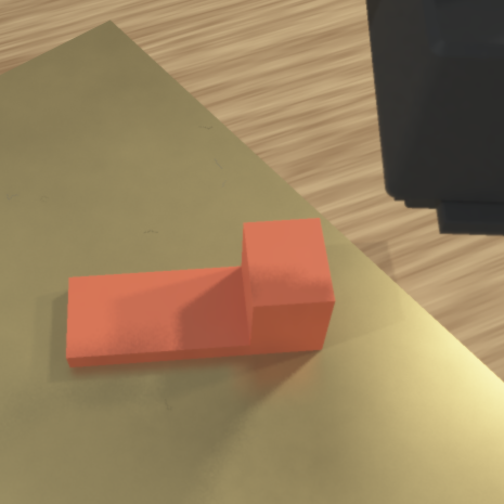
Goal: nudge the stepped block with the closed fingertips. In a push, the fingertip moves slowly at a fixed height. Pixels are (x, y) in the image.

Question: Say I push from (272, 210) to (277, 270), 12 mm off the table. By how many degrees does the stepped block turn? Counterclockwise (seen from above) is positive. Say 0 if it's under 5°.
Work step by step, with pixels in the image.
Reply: In the image, it goes mostly down.
The center of mass is at (238, 297). Projected to the push's height, it's at (238, 302).
The push's line passes right of the center of mass.
Pushing down, right of the center of mass, turns it clockwise.
Answer: -26
